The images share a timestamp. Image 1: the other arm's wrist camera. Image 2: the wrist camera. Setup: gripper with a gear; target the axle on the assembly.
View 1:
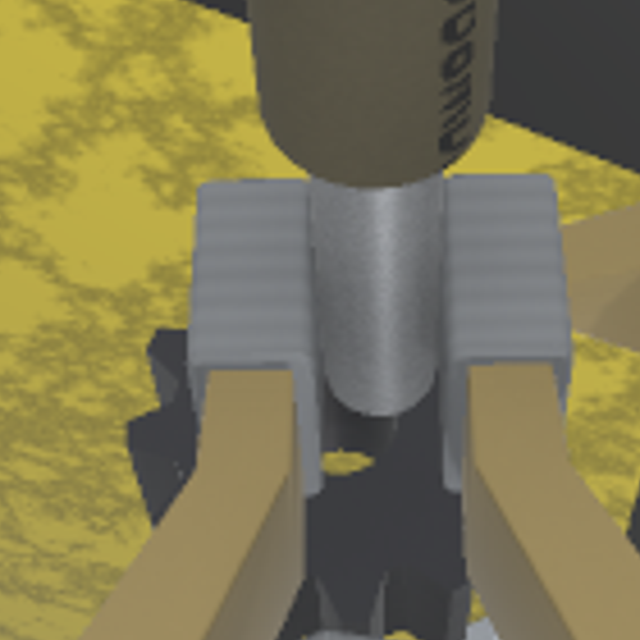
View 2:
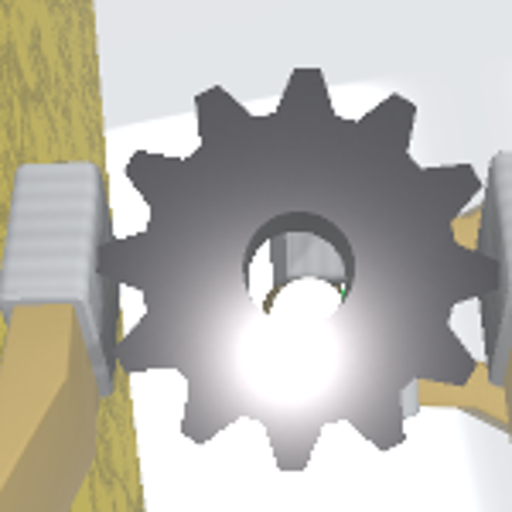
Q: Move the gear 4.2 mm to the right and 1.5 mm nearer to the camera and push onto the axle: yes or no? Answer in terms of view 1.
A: Yes. It's already straight, so go ahead.
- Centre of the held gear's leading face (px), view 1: (338, 418)
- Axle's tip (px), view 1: (380, 365)
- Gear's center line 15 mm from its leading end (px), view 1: (340, 478)
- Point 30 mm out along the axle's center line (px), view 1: (383, 489)
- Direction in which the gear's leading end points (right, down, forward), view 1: [0.01, -0.48, -0.88]
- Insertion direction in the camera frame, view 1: [-0.01, -0.47, -0.88]
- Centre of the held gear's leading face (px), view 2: (297, 279)
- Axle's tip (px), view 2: (308, 316)
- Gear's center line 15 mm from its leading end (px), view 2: (298, 271)
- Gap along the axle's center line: 14.5 mm
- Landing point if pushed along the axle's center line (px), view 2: (297, 284)
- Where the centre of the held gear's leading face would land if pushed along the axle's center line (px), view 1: (333, 352)

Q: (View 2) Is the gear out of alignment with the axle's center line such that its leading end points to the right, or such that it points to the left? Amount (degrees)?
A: 1 deg left
